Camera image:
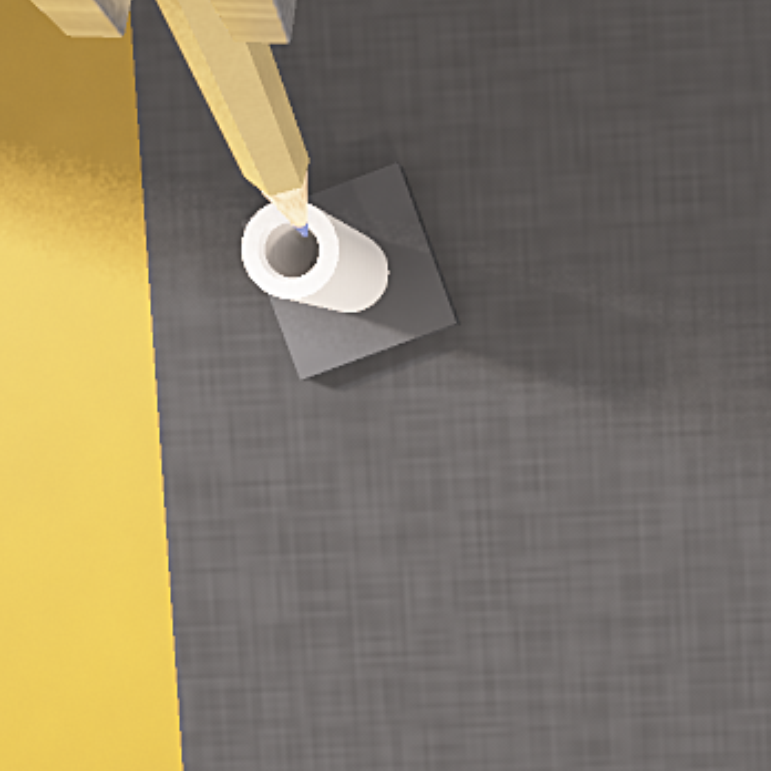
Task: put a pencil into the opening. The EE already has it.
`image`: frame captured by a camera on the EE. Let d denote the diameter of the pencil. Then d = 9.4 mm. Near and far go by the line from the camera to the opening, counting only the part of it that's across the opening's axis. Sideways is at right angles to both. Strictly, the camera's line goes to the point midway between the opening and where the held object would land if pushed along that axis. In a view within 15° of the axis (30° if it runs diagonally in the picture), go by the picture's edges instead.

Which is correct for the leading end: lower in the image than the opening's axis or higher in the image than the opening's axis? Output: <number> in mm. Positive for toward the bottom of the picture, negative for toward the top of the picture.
-3.5
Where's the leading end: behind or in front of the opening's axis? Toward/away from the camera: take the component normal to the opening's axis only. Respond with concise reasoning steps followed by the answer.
Leading end at [305, 234], opening at [290, 249]
Gap along the axis ≈ 10.7 mm
Pushed straight in, it lands at [328, 244]
Its miss has a component of 33.7 px toward the viewer
Scale that way ≈ 5.41 px/mm
Offset = 33.7 / 5.41 = 6.2 mm
=> in front
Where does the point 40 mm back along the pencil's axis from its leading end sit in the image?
[234, 67]
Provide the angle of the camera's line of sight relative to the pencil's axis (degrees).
31°
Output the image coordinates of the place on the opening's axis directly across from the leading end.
[264, 239]
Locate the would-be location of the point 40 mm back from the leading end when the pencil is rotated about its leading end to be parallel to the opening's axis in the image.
[171, 172]
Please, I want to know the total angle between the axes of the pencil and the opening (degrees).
22°
